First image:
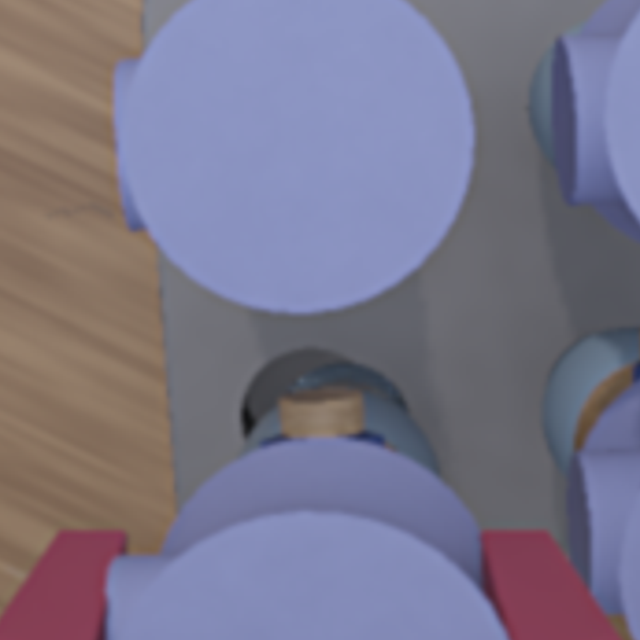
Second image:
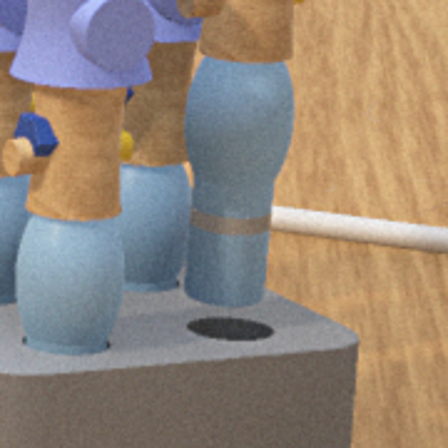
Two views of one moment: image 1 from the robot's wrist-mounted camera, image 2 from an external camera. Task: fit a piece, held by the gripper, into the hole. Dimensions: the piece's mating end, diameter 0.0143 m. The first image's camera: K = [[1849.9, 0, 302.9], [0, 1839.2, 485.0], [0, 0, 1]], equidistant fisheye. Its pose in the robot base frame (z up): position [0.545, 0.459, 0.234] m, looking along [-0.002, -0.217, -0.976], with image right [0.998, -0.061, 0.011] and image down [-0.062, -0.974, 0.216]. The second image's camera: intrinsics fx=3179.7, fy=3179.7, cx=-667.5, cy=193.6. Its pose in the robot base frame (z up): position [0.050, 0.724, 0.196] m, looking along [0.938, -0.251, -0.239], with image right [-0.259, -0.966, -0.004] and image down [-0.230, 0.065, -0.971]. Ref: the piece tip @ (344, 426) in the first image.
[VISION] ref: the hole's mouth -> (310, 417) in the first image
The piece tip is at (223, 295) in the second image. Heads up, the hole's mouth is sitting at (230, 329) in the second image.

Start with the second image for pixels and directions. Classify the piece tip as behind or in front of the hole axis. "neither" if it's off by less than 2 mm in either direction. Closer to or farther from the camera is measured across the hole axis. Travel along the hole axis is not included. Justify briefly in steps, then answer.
Tip at (223, 295), hole at (230, 329)
Gap along the axis ≈ 5.4 mm
Pushed straight in, it lands at (221, 323)
Its miss has a component of 4.7 px away from the viewer
Scale that way ≈ 1.48 px/mm
Offset = 4.7 / 1.48 = 3.2 mm
Answer: behind

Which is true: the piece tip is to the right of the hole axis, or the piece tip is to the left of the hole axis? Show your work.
Tip at (223, 295), hole at (230, 329)
Gap along the axis ≈ 5.4 mm
Pushed straight in, it lands at (221, 323)
Its miss has a component of 9.2 px to the left
Scale that way ≈ 5.69 px/mm
Offset = 9.2 / 5.69 = 1.6 mm
Answer: left

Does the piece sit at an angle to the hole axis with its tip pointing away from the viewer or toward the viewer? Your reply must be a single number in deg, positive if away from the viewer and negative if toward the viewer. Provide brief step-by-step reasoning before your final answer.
If it were straight, the piece would be seen about 75° from end-on
It's seen about 72° from end-on
Its tail end leans 75 - 72 = 3° toward the viewer, so its tip points away from the viewer
Answer: 3
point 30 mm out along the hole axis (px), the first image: (315, 473)
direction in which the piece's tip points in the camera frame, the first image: [0.04, -0.21, 0.98]
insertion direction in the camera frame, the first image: [-0.01, -0.22, 0.98]
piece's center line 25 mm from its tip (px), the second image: (235, 163)
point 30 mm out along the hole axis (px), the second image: (241, 168)
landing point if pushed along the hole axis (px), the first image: (342, 417)
